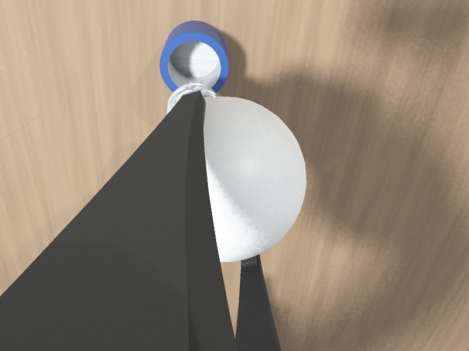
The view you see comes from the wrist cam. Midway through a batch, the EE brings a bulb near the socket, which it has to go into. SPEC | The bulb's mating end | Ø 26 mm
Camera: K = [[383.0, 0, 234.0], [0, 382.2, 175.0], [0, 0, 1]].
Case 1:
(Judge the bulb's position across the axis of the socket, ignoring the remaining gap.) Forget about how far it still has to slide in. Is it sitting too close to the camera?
No

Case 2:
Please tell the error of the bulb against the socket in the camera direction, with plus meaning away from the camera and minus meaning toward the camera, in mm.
+10.8 mm
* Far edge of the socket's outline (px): (192, 92)
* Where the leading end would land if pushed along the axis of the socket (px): (194, 88)
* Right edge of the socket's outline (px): (220, 71)
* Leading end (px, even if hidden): (193, 107)
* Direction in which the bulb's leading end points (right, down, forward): [-0.26, -0.57, 0.78]

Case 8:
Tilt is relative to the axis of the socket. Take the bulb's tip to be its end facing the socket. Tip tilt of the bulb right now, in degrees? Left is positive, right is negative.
+12°

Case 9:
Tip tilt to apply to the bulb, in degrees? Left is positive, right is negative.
-12°

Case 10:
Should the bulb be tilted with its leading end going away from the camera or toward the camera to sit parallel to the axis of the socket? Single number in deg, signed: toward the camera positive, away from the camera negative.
-1

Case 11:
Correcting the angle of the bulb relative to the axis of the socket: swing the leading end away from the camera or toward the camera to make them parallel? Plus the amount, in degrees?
1° away
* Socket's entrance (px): (194, 67)
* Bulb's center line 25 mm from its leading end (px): (204, 132)
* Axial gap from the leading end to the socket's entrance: 26.0 mm
